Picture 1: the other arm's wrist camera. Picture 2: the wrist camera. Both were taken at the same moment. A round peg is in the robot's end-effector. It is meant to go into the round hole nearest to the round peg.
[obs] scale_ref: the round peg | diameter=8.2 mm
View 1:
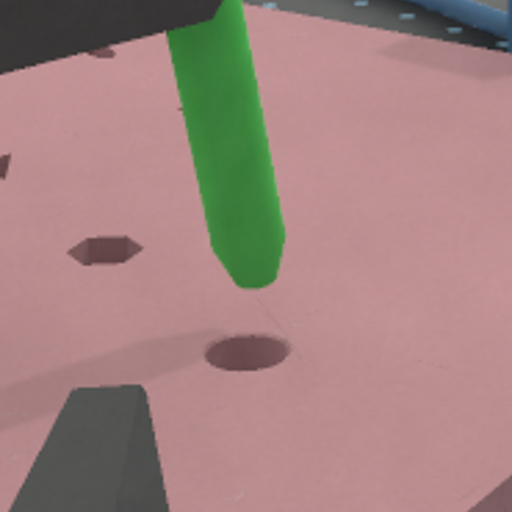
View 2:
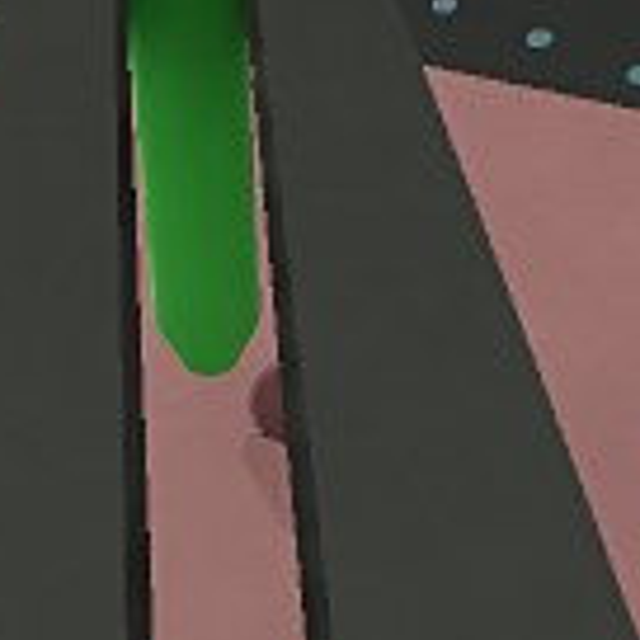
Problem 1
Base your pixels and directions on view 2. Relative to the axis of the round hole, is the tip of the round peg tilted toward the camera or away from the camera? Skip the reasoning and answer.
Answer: away
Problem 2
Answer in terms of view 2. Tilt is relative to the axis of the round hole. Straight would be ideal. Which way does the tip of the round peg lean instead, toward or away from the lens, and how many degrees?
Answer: Away from the lens, 7°
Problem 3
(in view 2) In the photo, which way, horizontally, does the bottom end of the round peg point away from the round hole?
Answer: Left
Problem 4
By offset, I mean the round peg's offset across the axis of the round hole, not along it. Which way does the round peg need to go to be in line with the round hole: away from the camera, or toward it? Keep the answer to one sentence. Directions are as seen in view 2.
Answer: It needs to go toward the camera.
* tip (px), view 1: [256, 276]
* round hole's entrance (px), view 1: [246, 351]
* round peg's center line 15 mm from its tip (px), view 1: [232, 161]
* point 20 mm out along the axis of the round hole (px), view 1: [236, 179]
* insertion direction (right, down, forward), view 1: [0.03, 0.91, 0.42]
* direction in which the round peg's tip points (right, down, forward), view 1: [0.13, 0.82, 0.56]
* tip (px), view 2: [209, 350]
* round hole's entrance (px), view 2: [307, 397]
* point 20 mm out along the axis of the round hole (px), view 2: [254, 209]
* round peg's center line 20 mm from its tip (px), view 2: [197, 172]
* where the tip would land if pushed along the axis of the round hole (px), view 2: [225, 402]
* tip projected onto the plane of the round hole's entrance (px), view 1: [258, 324]
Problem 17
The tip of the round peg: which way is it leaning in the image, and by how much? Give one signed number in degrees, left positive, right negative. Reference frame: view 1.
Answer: -7°
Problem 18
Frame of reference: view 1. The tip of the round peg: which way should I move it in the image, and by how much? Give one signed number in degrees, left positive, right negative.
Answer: 7°
